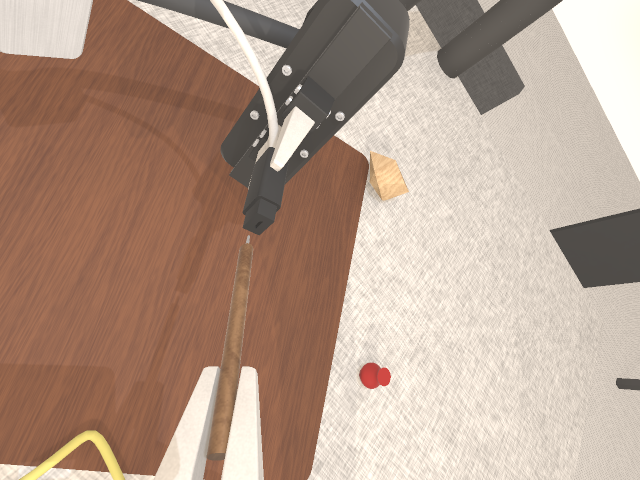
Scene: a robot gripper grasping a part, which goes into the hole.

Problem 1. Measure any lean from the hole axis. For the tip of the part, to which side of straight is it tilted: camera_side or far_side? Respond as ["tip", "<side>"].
["tip", "far_side"]

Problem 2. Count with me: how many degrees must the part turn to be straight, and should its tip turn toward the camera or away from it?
6.9 degrees, toward the camera.

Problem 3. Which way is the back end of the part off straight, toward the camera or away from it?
Toward the camera, by 6.9°.

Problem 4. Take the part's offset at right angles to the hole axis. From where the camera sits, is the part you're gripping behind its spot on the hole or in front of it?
Behind

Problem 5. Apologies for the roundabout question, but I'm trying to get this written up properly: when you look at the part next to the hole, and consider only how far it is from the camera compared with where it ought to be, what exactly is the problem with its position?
It's too far from the camera

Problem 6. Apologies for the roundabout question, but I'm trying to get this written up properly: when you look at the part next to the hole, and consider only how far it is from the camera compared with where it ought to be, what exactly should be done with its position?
Move it closer to the camera

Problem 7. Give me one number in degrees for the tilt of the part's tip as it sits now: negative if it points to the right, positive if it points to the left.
+3.9°

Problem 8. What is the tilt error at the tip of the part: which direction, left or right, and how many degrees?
Left, 3.9°

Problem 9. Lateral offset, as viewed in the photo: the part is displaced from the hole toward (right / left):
Left

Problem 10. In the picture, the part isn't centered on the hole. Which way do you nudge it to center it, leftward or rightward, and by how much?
Rightward, 2.9 mm
